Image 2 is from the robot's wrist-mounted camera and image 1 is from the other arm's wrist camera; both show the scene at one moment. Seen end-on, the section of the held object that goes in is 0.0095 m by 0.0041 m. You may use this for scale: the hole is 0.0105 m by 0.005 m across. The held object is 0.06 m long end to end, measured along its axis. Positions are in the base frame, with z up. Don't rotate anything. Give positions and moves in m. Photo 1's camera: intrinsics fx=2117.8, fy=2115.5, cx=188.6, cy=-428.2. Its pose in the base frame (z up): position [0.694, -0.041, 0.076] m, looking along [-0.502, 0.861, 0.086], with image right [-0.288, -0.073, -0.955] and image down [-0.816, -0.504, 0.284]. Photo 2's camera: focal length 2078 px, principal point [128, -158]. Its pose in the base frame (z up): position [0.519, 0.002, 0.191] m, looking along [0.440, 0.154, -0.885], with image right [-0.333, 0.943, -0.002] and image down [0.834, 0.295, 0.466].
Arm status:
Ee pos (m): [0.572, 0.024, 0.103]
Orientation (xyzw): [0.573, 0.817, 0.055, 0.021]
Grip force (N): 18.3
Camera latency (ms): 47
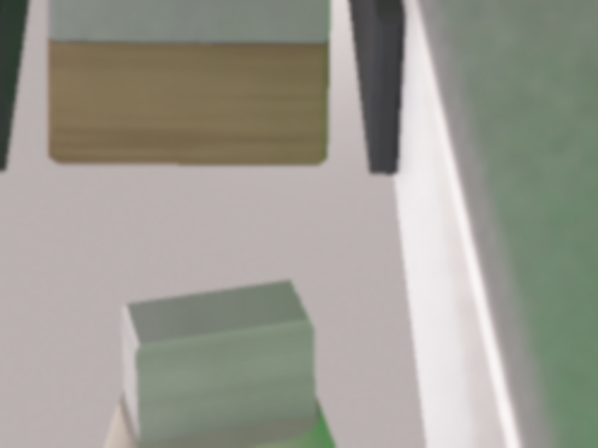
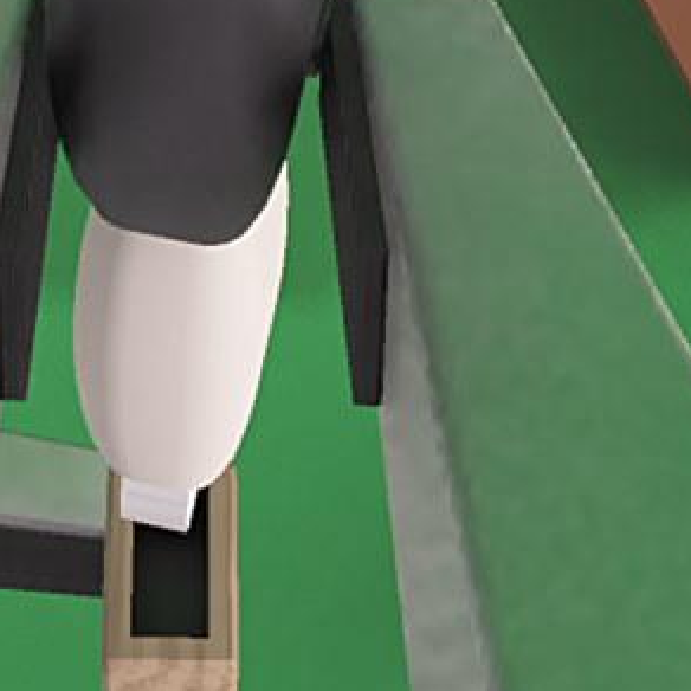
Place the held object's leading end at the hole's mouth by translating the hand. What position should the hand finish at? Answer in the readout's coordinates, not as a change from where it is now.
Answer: [0.582, 0.028, 0.101]
